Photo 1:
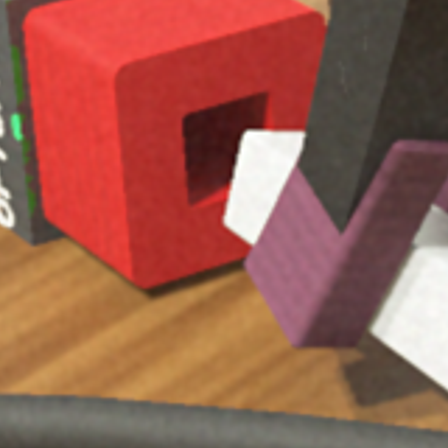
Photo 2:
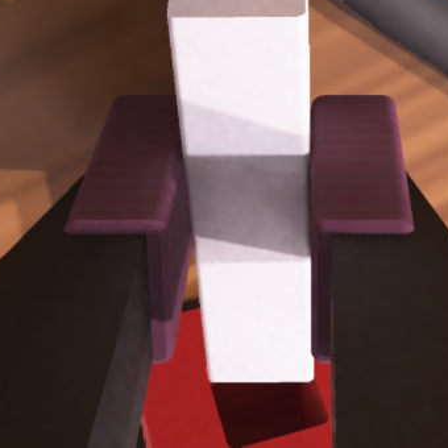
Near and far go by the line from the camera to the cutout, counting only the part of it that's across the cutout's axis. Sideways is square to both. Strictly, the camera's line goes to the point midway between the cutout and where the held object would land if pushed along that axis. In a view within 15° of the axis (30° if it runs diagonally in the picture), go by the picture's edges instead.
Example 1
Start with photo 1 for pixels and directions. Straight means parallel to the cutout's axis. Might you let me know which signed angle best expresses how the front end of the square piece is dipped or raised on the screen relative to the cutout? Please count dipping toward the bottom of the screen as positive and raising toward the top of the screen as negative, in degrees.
-2°
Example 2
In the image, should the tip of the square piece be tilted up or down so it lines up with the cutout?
down
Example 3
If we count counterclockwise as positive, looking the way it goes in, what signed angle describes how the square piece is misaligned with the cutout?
-17°
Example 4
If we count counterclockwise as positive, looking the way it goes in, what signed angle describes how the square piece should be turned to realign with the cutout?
17°
